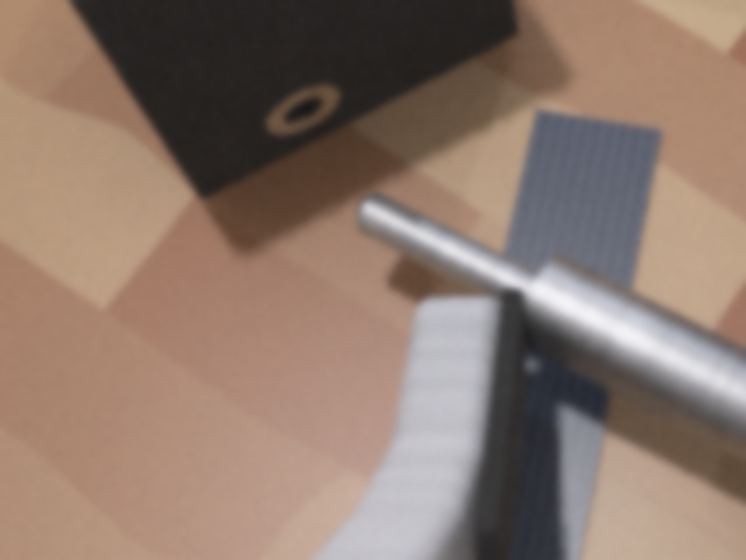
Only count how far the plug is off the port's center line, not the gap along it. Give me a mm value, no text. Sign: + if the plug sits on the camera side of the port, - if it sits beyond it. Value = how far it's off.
2.4
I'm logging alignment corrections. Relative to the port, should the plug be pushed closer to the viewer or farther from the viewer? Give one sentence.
It should be pushed farther from the viewer.
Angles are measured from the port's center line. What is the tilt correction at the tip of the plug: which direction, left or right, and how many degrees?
Right, 32°
